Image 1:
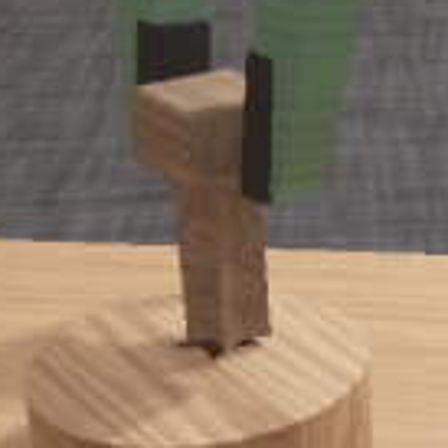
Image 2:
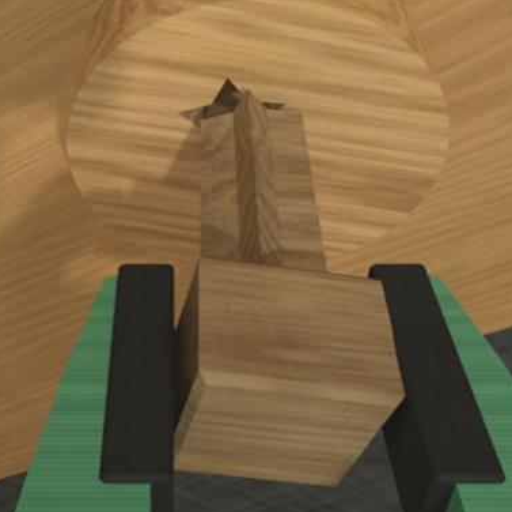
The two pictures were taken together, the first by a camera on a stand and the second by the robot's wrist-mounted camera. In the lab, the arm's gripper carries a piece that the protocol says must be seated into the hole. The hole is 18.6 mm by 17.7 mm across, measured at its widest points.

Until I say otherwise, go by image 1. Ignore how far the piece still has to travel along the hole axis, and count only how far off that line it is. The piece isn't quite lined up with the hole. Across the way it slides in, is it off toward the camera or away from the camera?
toward
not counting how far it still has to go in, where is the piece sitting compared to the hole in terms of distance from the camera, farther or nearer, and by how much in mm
nearer, 2 mm
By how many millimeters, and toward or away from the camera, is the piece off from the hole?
2 mm toward the camera.
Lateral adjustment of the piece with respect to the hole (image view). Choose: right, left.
Left
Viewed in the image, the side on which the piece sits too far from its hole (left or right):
Right
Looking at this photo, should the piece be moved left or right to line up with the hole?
It should be moved left.
